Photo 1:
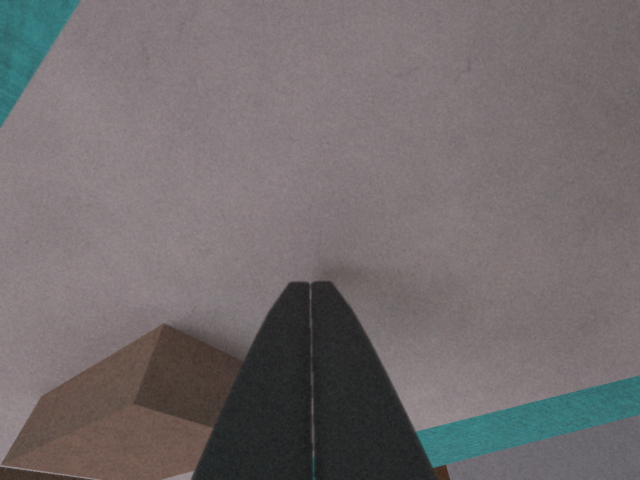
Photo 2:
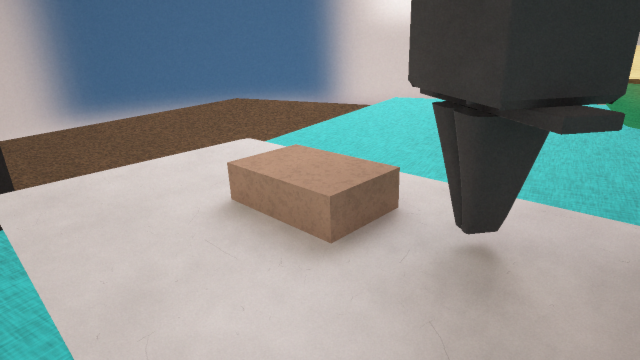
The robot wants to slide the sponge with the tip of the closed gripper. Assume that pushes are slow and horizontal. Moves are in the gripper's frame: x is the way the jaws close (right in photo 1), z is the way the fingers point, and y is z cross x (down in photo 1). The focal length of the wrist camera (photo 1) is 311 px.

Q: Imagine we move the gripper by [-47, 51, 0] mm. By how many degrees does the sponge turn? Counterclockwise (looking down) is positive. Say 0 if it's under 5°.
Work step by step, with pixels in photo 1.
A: The push goes from [310, 297] to [197, 377].
In photo 1, it goes mostly left.
The center of mass is at [150, 419]. Projected to the push's height, it's at [154, 406].
The push's line passes through the center of mass.
Pushing left, through the center of mass, slides it with almost no turn.
Answer: 0

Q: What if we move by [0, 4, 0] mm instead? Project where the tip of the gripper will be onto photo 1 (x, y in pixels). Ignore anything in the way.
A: [310, 305]

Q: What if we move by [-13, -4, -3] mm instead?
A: [265, 297]

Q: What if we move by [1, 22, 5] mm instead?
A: [312, 323]
